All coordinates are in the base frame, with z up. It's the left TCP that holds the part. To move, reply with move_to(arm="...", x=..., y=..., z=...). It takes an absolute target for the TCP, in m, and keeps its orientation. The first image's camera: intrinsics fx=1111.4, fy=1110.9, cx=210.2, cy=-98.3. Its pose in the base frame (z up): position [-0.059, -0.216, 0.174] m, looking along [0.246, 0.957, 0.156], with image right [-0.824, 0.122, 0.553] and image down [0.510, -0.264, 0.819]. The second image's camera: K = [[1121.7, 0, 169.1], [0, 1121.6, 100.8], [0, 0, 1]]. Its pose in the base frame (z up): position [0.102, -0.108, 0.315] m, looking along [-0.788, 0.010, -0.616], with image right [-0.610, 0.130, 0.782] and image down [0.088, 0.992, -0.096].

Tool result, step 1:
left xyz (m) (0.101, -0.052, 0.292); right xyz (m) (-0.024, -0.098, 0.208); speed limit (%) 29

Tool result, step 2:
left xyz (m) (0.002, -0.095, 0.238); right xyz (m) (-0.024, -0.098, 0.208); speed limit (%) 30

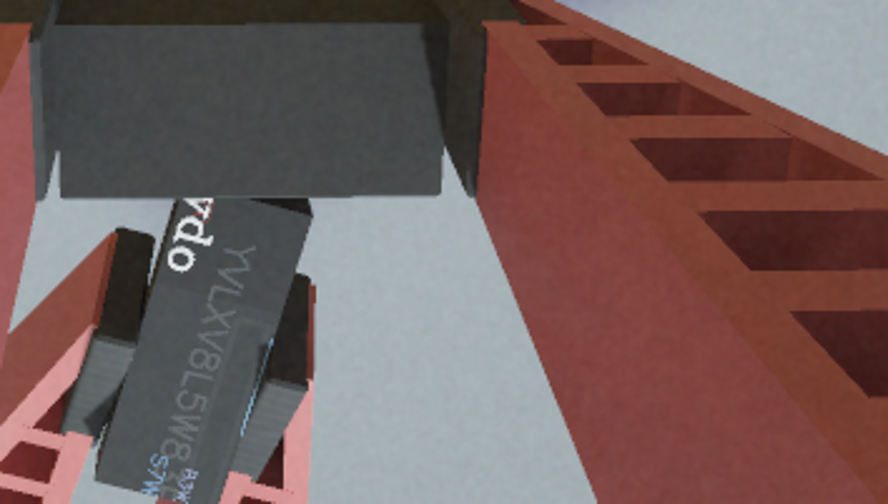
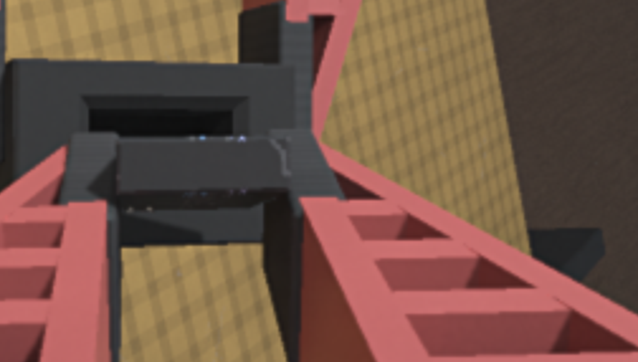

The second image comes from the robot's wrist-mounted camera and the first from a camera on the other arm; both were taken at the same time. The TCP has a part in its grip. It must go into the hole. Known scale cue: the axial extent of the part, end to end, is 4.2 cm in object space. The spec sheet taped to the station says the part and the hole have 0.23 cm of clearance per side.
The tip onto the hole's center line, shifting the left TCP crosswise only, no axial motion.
move_to(arm="left", x=0.001, y=-0.101, z=0.238)
